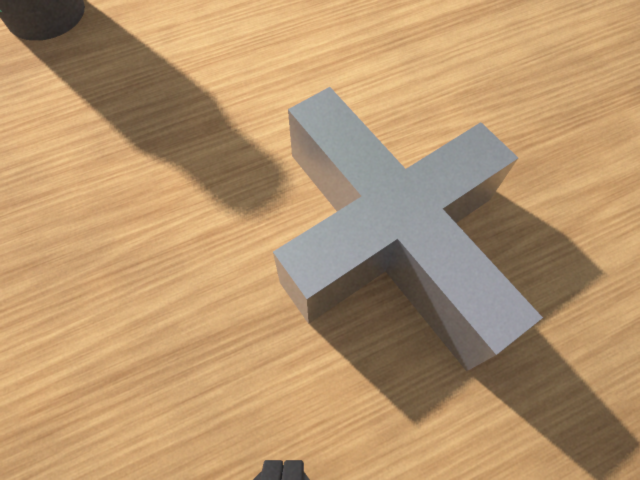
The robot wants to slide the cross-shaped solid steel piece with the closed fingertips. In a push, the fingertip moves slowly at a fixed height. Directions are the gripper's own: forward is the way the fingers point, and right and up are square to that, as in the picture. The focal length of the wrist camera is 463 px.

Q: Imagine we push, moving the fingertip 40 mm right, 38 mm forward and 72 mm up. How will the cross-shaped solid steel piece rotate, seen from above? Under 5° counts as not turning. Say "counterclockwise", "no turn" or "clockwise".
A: no turn
